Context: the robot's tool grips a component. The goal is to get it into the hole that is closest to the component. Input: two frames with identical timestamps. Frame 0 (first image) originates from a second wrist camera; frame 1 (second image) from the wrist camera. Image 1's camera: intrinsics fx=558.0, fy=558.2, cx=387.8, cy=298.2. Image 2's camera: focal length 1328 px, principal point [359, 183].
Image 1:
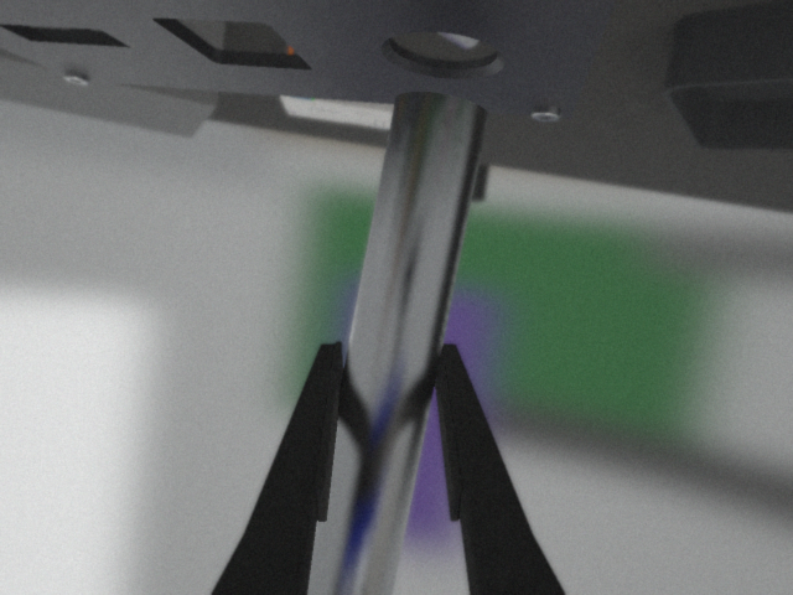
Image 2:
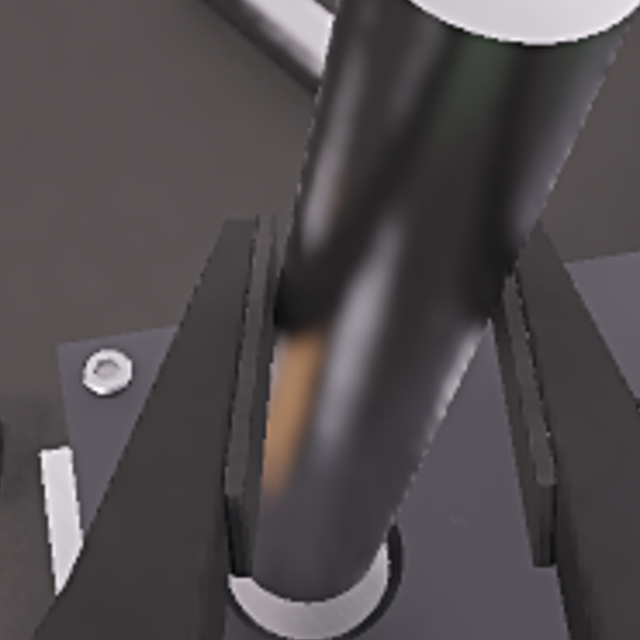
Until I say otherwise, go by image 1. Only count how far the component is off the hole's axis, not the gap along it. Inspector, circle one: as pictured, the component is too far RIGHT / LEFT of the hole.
Right
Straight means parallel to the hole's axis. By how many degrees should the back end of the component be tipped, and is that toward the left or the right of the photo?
3°, toward the right.
